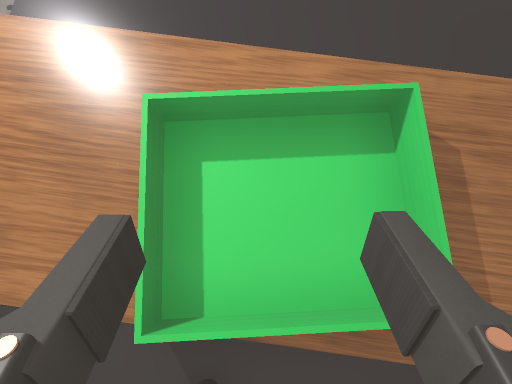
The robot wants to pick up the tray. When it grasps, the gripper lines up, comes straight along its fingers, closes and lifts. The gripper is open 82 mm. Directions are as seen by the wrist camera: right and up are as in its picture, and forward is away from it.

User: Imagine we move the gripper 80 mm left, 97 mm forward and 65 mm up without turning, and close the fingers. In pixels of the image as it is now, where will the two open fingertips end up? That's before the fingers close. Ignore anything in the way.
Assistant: (87, 125) and (201, 124)

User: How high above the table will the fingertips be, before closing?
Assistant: 24 mm

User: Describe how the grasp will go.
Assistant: It's held firmly, and lifts cleanly.

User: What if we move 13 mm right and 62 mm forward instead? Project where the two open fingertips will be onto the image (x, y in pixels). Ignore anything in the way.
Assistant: (207, 220) and (346, 219)

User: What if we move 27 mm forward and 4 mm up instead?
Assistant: (164, 221) and (342, 218)

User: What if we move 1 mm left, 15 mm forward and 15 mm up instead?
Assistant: (151, 198) and (348, 195)

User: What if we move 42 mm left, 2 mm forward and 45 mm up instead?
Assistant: (29, 115) and (251, 113)
